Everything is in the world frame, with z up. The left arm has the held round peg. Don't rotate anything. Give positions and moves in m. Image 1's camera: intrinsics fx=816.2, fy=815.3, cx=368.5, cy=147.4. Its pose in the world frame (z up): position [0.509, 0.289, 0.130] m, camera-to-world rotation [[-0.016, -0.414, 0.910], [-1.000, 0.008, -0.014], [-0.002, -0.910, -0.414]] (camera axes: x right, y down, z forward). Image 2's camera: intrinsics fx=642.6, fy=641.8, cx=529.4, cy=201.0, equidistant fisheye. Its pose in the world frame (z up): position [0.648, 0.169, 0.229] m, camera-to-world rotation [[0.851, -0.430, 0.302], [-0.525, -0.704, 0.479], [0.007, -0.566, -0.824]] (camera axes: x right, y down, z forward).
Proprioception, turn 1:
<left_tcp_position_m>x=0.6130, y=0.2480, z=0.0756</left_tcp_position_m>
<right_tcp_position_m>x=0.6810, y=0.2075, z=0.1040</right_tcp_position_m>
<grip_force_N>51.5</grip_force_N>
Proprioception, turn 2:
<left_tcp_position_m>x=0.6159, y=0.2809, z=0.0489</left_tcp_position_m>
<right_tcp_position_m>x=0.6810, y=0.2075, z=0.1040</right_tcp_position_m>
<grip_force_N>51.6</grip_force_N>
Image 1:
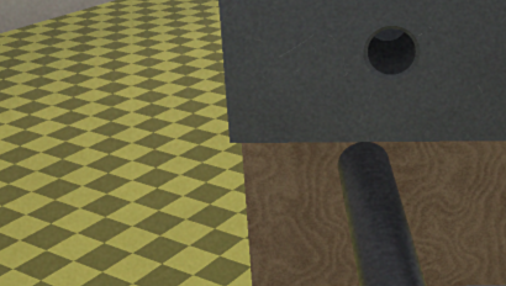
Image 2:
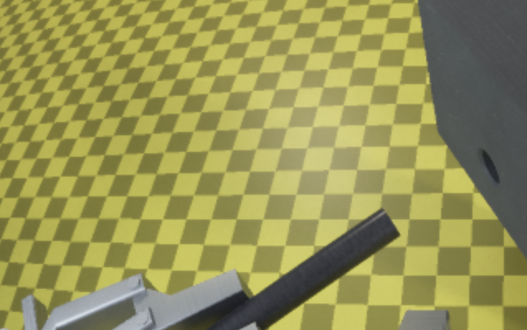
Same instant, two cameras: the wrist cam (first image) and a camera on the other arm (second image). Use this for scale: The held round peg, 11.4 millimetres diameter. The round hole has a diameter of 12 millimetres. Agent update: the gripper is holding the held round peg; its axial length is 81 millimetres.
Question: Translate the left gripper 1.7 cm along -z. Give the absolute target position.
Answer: x=0.6159, y=0.2809, z=0.0319
